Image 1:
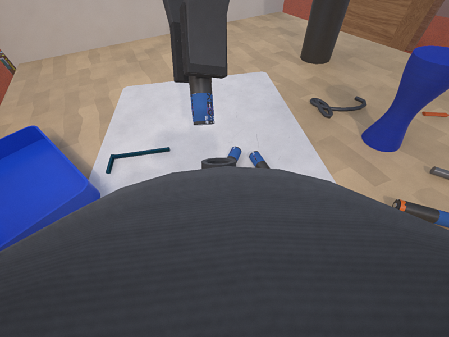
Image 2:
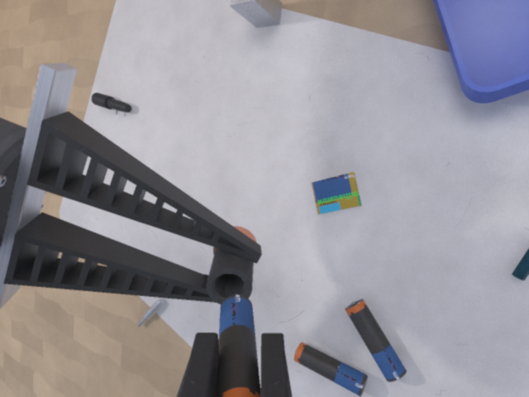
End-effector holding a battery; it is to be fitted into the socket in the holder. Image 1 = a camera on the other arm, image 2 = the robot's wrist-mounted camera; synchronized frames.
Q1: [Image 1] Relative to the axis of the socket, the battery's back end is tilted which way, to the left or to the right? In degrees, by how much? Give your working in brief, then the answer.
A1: Tip at (203, 124)
20 mm back along its center line: (201, 92)
If it were straight, that would be at (202, 92)
The difference has a component of 1.3 px to the left
At about 1.57 px/mm, that's 1.3 / 1.57 = 0.8 mm
Its back end leans asin(0.8 / 20) = 2° that way, so its tip points to the right
=> 2 degrees left
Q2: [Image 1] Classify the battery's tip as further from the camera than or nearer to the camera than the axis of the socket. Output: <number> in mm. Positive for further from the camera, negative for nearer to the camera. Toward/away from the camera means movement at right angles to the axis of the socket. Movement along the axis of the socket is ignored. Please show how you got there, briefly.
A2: Image 1: tip at (203, 124), socket at (218, 160)
Image 2: tip at (236, 307), socket at (229, 287)
Let g be the gap along the axis, d the offset away from image 1's camera, and s the offset to the right in image 1
s ≈ -9.0 mm
In image 1 it looks 24.1 mm out along the axis: 0.98 g + 0.21 d + 0.01 s = 24.1
In image 2 it looks 4.4 mm across the axis (right is positive): 0.97 d - 0.25 s = 4.4
Solving: g = 24.2 mm, d = 2.2 mm
=> 2.2
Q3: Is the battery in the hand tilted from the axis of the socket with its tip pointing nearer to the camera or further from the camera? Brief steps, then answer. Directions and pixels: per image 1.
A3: If it were straight, the battery would be seen about 89° from end-on
It's seen about 94° from end-on
Its back end leans 94 - 89 = 5° further from the camera, so its tip points nearer to the camera
=> Nearer
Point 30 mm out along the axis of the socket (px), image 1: (217, 115)
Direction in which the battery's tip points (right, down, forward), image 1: [0.07, 0.98, 0.16]
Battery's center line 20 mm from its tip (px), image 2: (237, 342)
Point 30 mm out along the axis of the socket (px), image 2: (222, 330)
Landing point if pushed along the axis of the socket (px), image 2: (240, 275)
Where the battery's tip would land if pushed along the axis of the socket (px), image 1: (205, 160)
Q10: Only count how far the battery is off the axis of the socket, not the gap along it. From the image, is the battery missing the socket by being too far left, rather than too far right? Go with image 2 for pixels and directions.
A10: No
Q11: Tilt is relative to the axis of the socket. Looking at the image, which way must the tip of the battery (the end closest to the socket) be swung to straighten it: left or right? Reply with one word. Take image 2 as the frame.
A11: right
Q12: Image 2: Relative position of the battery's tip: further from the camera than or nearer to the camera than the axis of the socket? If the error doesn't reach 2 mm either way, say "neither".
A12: Nearer
